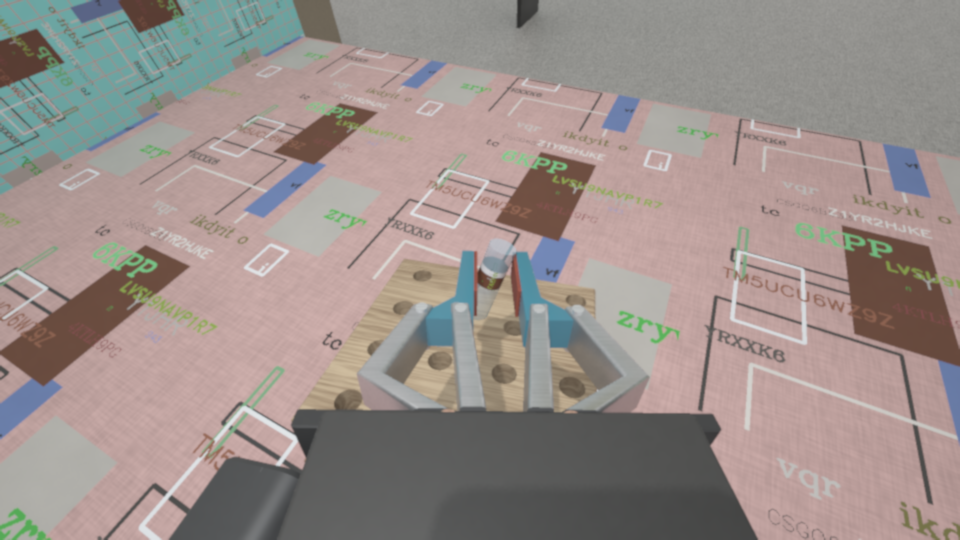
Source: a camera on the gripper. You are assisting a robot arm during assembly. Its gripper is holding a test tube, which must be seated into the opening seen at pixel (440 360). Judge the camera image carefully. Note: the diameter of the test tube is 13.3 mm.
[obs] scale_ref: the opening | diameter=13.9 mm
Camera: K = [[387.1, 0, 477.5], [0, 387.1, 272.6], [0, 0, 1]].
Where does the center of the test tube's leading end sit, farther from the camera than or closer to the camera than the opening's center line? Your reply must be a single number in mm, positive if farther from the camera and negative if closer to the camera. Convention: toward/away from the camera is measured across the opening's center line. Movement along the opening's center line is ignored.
7
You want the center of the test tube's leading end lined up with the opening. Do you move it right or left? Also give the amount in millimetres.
19 mm left
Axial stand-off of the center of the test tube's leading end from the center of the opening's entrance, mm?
30 mm
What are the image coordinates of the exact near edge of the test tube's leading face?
(475,319)
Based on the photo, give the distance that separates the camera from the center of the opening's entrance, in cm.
22.4 cm
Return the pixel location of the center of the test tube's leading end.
(475,312)
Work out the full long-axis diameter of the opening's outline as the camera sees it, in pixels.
25
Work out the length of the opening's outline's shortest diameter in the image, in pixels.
19
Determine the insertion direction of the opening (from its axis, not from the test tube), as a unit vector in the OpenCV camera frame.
[-0.03, 0.81, 0.59]
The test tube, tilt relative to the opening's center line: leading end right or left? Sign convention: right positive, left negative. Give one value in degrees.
-16
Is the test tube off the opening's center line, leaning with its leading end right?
no
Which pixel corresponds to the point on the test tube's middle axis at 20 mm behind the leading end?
(487,283)
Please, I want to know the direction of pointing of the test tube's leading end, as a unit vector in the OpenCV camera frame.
[-0.31, 0.77, 0.56]
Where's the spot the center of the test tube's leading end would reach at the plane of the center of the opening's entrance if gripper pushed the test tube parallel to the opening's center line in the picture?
(474,350)
